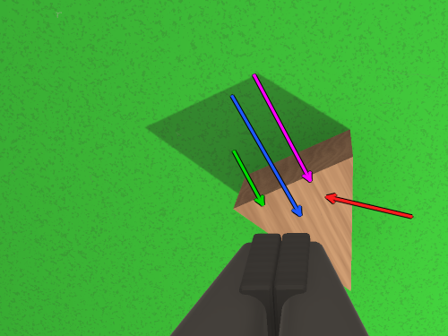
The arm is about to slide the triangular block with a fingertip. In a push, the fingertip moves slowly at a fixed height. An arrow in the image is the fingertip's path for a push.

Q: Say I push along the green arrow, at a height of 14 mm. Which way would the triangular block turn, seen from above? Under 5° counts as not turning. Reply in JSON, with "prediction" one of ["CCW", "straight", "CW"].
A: {"prediction": "CCW"}
